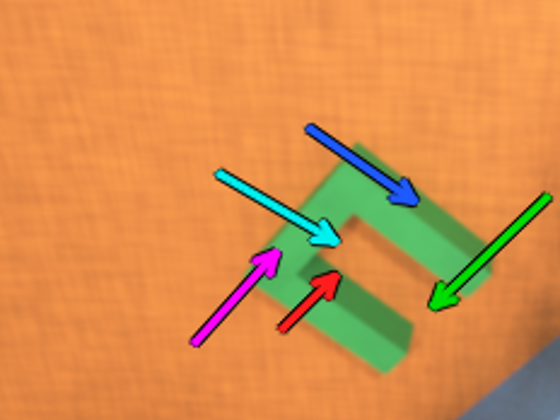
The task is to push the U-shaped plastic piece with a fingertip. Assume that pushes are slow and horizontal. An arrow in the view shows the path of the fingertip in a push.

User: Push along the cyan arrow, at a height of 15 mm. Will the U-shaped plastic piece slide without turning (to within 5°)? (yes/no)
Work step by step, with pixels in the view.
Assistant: The push goes from [219, 173] to [334, 241].
In the view, it goes mostly right.
The center of mass is at [360, 253]. Projected to the push's height, it's at [359, 257].
The push's line passes through the center of mass.
Pushing right, through the center of mass, slides it with almost no turn.
Answer: yes
